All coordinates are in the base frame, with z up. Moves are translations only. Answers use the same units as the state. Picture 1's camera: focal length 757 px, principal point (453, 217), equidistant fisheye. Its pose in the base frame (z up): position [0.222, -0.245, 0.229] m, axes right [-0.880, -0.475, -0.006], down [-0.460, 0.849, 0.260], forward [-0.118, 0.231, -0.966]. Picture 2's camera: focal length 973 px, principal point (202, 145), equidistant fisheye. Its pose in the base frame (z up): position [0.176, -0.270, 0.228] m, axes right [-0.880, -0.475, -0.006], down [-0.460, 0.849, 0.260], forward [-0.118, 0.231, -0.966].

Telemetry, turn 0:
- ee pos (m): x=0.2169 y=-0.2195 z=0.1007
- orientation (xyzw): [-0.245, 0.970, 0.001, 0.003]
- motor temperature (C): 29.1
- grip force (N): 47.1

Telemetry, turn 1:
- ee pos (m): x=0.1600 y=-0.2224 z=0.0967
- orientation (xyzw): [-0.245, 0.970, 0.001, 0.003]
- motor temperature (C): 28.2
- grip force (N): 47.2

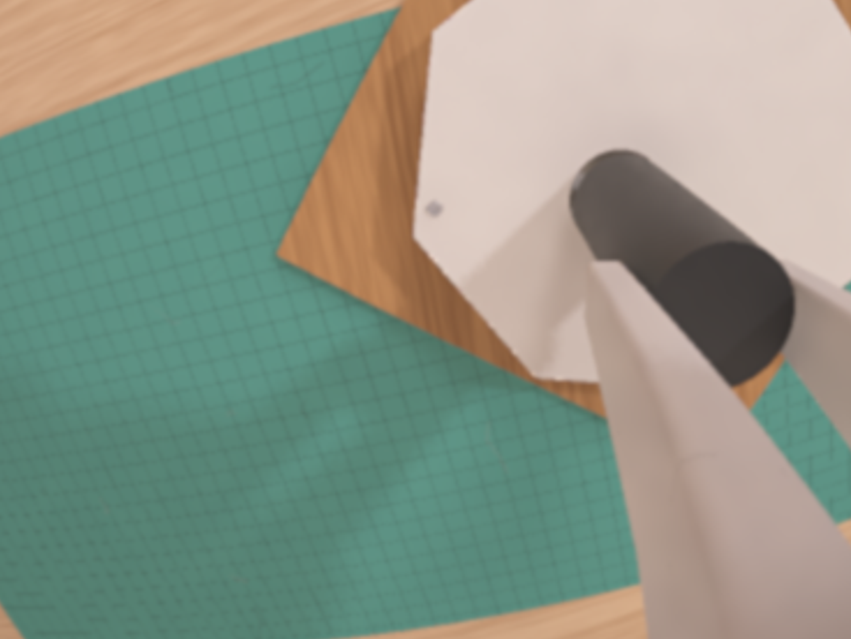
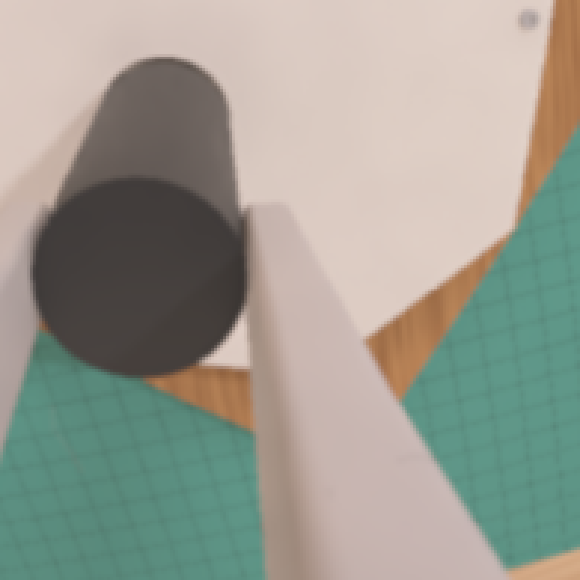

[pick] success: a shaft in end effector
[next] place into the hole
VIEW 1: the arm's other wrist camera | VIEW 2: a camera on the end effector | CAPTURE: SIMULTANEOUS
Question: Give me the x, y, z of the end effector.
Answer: x=0.1600 y=-0.2224 z=0.0967
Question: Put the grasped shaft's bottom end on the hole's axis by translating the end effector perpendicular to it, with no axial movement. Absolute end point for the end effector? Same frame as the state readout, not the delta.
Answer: x=0.1600 y=-0.2224 z=0.0967
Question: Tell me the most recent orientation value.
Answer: [-0.245, 0.970, 0.001, 0.003]
